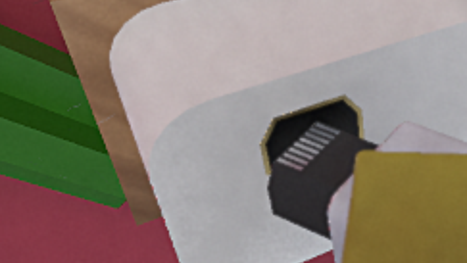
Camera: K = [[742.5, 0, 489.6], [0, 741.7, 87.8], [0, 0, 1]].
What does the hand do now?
Swing the held object's tail end 31° left and 8° towards the camera, pivoting on its leading end. Shift the held object 3.5 mm right and 0.9 mm away from the camera. Then push it straight in.
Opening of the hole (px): [313, 132]
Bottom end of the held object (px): [298, 161]
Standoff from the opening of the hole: 4.1 mm
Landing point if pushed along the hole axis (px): [286, 142]
